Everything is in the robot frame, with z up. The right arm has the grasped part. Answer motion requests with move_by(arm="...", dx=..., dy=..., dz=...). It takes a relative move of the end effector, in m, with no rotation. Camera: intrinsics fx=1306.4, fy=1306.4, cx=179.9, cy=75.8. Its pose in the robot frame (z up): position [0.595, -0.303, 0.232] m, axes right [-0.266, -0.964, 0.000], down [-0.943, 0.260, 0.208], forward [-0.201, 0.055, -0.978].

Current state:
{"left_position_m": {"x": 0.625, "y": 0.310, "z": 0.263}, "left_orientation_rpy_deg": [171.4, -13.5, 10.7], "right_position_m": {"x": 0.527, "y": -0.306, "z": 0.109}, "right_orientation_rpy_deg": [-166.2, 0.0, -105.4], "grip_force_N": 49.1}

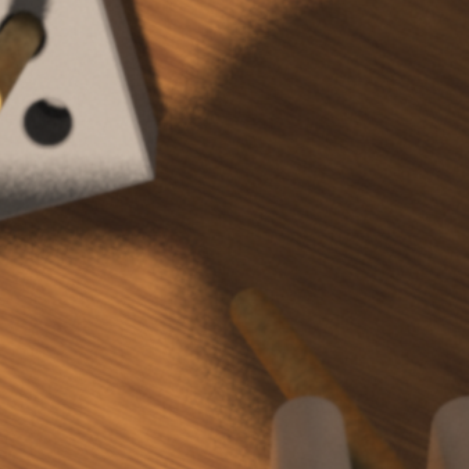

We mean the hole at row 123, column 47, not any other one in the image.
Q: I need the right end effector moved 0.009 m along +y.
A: move_by(arm="right", dx=0.000, dy=0.009, dz=0.000)
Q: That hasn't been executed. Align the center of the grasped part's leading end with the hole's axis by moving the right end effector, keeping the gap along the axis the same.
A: move_by(arm="right", dx=0.025, dy=0.024, dz=0.000)
